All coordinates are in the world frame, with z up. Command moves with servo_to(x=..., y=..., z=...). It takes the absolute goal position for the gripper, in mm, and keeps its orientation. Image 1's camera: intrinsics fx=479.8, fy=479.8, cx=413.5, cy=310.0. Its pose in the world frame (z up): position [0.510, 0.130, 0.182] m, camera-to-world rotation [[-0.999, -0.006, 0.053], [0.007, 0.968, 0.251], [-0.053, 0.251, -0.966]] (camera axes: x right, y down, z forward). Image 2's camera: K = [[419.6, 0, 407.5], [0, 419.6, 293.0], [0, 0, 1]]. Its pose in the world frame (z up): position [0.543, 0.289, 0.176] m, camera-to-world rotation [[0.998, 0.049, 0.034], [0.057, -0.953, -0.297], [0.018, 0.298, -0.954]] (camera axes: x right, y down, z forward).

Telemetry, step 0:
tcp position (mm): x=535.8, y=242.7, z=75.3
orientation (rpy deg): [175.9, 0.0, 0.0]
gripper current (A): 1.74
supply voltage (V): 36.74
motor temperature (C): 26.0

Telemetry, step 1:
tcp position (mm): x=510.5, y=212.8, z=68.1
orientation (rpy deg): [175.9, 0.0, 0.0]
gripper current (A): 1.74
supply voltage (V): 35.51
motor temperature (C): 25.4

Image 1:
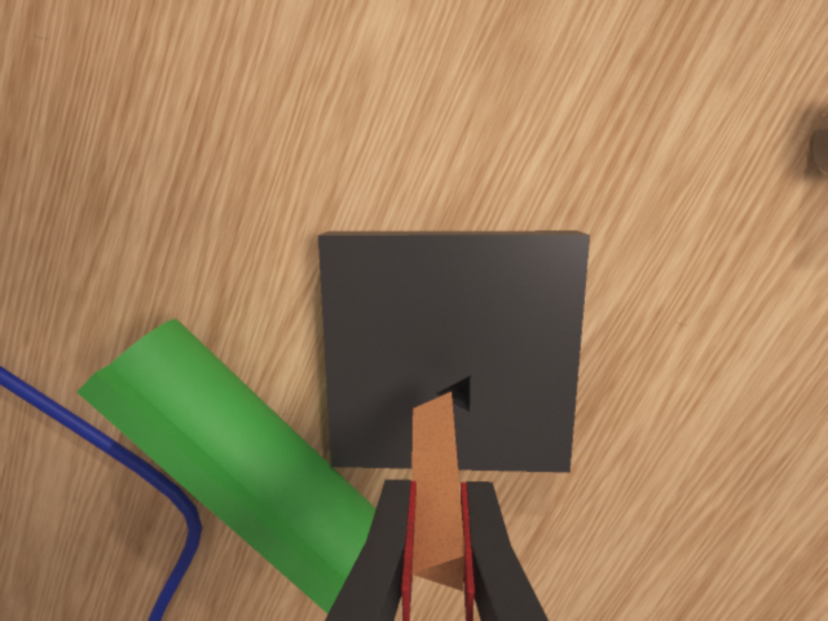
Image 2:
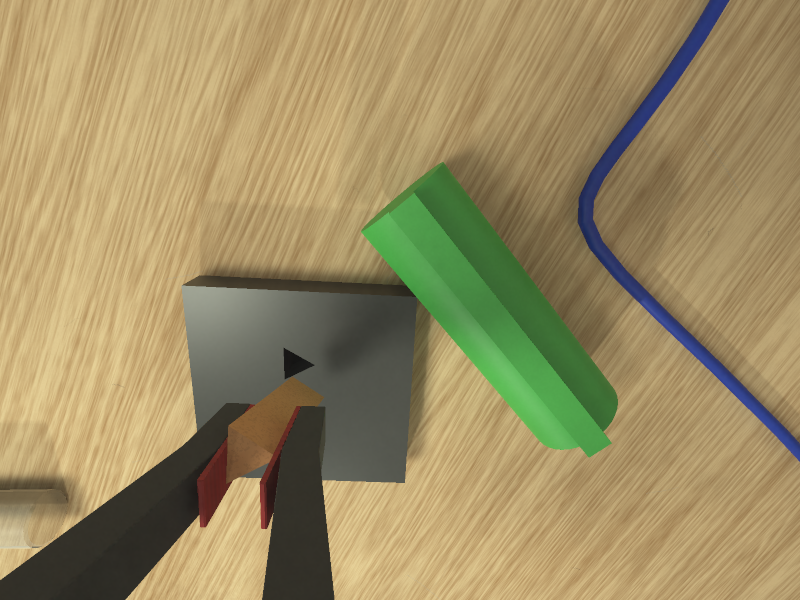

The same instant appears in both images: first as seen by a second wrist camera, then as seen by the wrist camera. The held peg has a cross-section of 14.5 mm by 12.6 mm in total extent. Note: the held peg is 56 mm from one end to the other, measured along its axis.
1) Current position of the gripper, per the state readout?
x=510.5, y=212.8, z=68.1

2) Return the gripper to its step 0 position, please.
servo_to(x=535.8, y=242.7, z=75.3)

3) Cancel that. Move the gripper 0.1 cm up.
servo_to(x=510.5, y=212.8, z=69.1)
